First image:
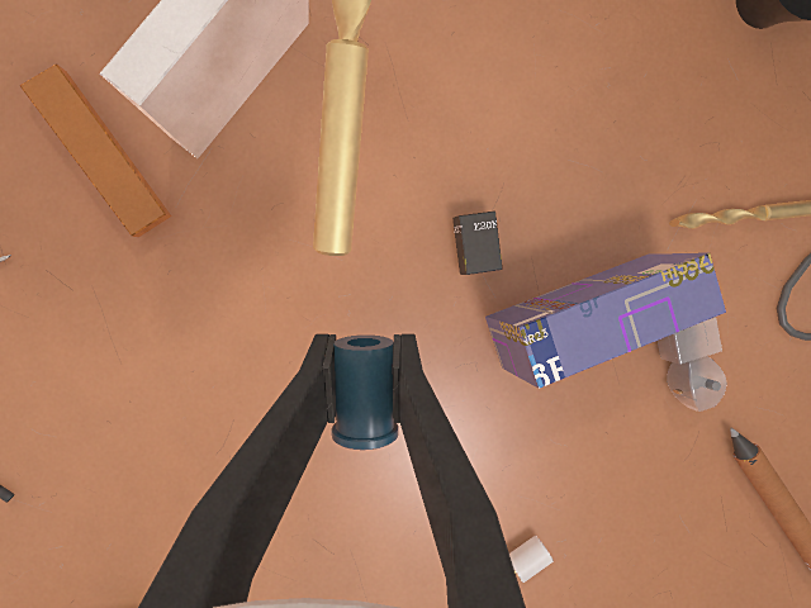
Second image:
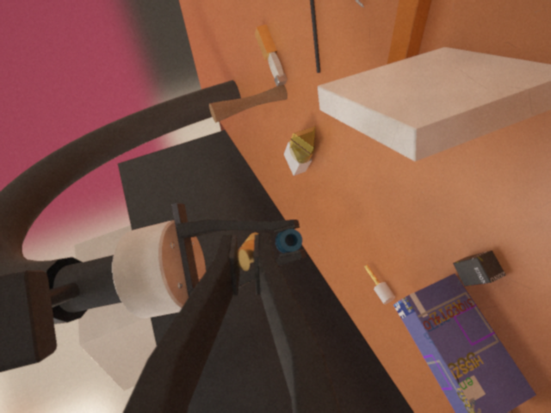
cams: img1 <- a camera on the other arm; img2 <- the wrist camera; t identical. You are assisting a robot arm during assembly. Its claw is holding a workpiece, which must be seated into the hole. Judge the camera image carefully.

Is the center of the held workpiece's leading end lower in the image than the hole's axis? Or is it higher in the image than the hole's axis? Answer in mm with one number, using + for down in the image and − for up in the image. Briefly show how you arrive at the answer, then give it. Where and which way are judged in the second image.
Leading end at [255, 239], hole at [291, 240]
Gap along the axis ≈ 30.4 mm
Pushed straight in, it lands at [254, 241]
Its miss has a component of 1.0 px down in the image
Scale that way ≈ 1.27 px/mm
Offset = 1.0 / 1.27 = 0.8 mm
Answer: +0.8

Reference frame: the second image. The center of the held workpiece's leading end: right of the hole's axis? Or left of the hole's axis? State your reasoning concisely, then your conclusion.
Leading end at [255, 239], hole at [291, 240]
Gap along the axis ≈ 30.4 mm
Pushed straight in, it lands at [254, 241]
Its miss has a component of 36.7 px left
Scale that way ≈ 1.27 px/mm
Offset = 36.7 / 1.27 = 28.9 mm
Answer: left

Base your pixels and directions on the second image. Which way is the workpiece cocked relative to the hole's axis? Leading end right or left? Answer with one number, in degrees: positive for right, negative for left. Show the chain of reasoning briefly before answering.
Leading end at [255, 239]
50 mm back along its center line: [251, 246]
If it were straight, that would be at [256, 235]
The difference has a component of 5.3 px left
At about 1.74 px/mm, that's 5.3 / 1.74 = 3.0 mm
Its rear end leans asin(3.0 / 50) = 3° that way, so its leading end points right
Answer: +3

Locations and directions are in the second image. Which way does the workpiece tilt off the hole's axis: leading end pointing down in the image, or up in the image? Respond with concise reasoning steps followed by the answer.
Leading end at [255, 239]
50 mm back along its center line: [251, 246]
If it were straight, that would be at [256, 235]
The difference has a component of 11.1 px down in the image
At about 1.75 px/mm, that's 11.1 / 1.75 = 6.3 mm
Its rear end leans asin(6.3 / 50) = 7° that way, so its leading end points up in the image
Answer: up

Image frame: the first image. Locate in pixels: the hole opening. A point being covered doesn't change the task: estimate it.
[363, 342]

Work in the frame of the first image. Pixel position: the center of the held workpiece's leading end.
[331, 252]

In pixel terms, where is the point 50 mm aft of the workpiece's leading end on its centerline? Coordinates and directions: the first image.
[348, 31]

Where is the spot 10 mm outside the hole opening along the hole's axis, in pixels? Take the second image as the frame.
[292, 239]

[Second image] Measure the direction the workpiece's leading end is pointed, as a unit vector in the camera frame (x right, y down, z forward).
[-0.01, 0.00, 1.00]

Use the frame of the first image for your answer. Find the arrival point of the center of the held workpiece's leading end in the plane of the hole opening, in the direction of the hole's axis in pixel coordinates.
[335, 371]
